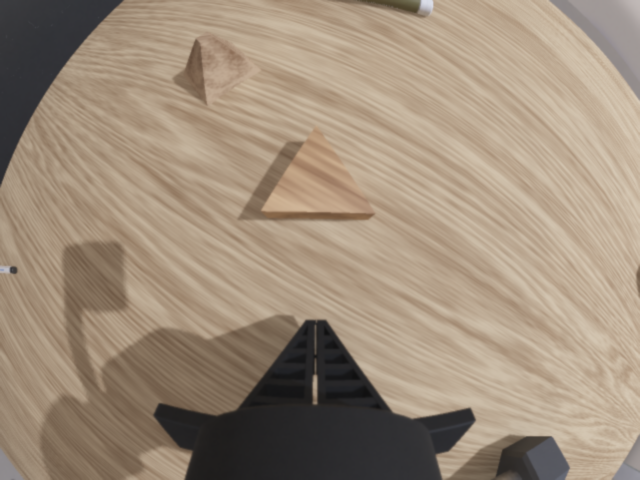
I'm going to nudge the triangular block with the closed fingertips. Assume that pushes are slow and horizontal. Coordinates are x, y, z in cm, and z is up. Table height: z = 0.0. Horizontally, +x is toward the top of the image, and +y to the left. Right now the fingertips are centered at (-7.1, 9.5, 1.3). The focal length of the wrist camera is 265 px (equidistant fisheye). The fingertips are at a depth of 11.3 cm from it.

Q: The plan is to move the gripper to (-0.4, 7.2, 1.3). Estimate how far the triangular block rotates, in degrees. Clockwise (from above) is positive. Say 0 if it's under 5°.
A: -40

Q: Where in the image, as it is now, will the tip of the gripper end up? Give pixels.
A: (365, 187)

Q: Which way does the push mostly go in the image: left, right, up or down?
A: up

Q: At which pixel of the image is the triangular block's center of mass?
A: (317, 186)
